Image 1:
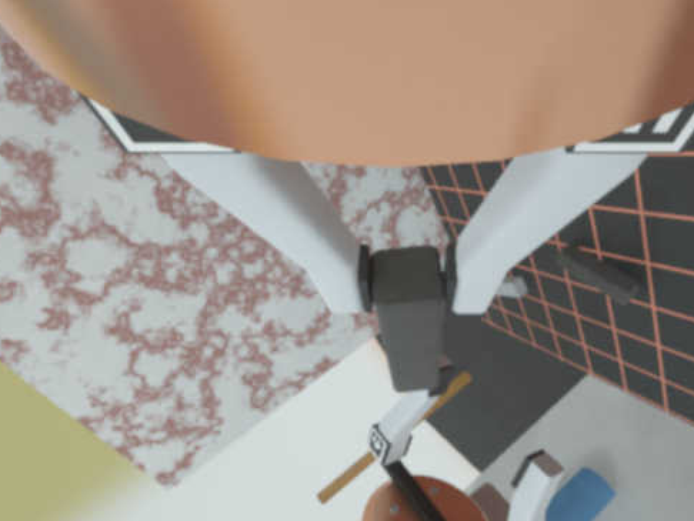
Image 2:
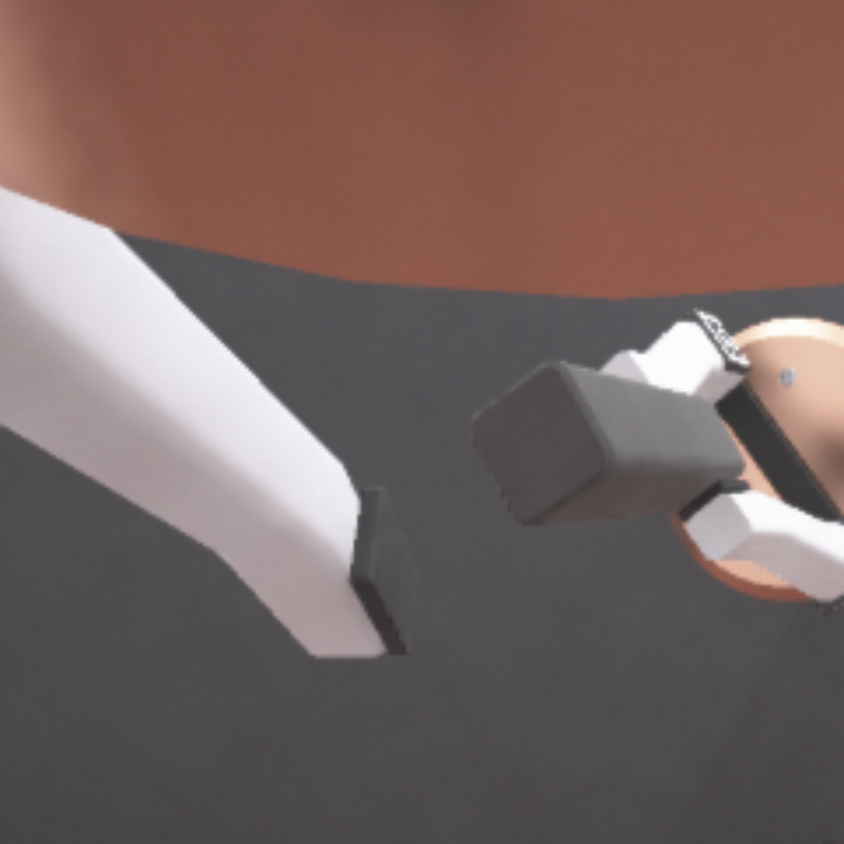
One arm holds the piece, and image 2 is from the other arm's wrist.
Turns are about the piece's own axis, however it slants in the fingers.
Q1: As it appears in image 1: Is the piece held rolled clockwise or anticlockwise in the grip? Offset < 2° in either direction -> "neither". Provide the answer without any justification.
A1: anticlockwise

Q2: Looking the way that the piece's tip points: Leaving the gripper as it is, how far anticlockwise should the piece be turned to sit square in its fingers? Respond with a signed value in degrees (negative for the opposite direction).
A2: -6

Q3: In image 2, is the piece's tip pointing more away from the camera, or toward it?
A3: toward
